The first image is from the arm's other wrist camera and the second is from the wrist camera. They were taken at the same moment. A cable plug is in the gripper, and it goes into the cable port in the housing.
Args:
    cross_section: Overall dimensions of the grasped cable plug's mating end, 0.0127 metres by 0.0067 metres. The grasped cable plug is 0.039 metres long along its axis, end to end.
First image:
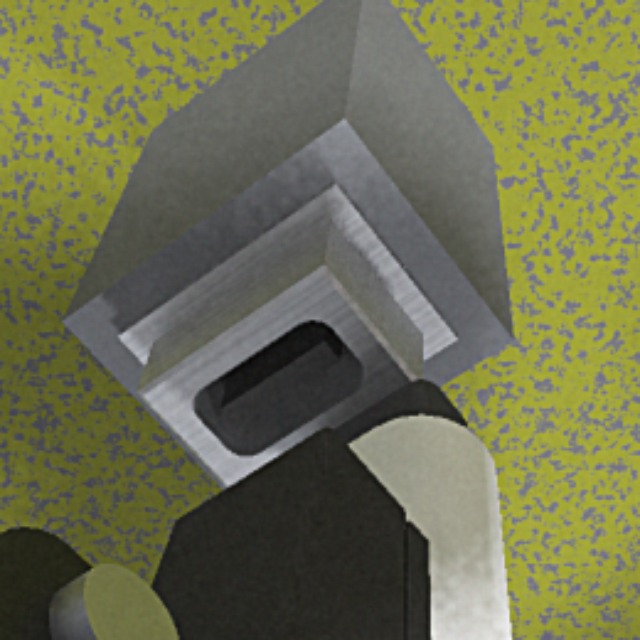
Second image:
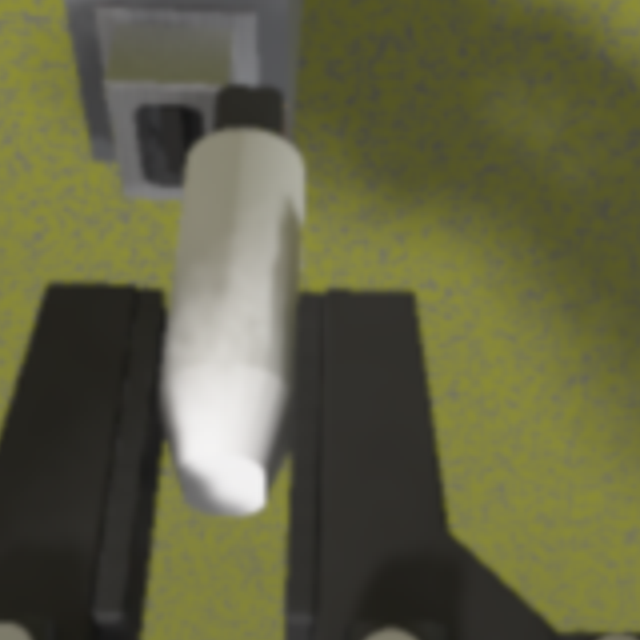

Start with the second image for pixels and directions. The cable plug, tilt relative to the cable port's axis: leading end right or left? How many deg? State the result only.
left, 1.1°
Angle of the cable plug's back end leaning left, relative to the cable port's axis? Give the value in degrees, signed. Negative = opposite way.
-1.1
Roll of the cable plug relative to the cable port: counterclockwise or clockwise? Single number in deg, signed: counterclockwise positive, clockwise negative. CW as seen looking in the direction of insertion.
-0.1
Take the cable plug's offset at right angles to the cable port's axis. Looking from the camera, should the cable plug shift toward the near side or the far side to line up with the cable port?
Far side
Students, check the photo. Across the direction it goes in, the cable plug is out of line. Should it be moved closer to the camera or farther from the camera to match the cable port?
Farther
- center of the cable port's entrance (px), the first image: (278, 390)
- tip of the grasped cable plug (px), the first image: (384, 442)
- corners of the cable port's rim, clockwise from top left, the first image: (182, 401), (318, 311), (375, 379), (241, 464)
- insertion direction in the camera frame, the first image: [0.00, -0.56, 0.83]
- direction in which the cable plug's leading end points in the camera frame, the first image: [-0.01, -0.58, 0.82]
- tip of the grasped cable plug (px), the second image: (251, 127)
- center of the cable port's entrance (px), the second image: (172, 147)
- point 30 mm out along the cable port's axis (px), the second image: (130, 409)
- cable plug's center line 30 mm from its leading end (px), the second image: (230, 392)
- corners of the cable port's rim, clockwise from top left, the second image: (131, 102), (203, 105), (209, 189), (143, 186)
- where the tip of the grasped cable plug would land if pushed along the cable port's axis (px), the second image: (251, 125)
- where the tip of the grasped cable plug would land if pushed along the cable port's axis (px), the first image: (384, 441)
